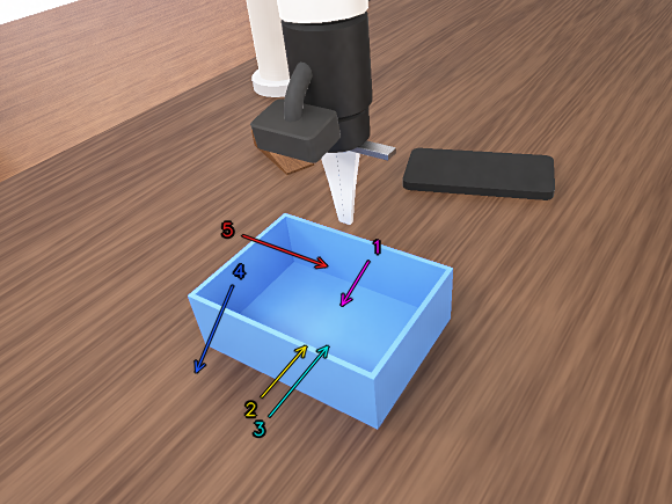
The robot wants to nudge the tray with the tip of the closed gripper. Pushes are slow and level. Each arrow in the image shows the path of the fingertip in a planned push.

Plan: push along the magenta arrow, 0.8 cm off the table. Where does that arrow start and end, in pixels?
From (368, 261) to (342, 304)

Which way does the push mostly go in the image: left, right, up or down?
down

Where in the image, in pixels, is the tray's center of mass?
(326, 314)

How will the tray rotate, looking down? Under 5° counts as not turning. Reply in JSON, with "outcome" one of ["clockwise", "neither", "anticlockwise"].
{"outcome": "neither"}
